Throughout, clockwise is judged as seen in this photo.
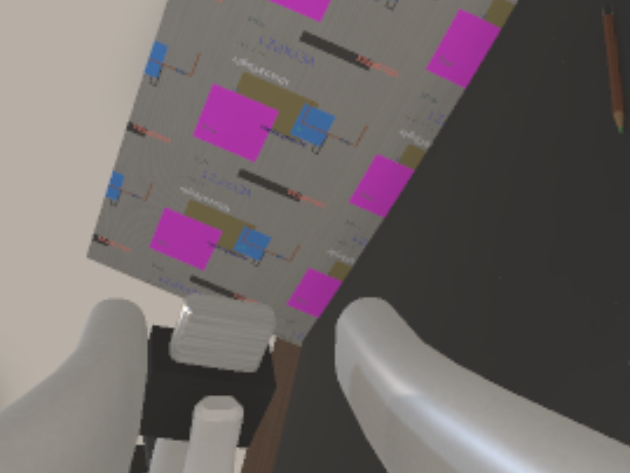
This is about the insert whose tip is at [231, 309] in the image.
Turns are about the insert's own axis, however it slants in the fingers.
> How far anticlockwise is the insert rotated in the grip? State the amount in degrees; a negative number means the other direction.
-6.0
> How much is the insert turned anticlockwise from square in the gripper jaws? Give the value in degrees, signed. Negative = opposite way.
-6.0
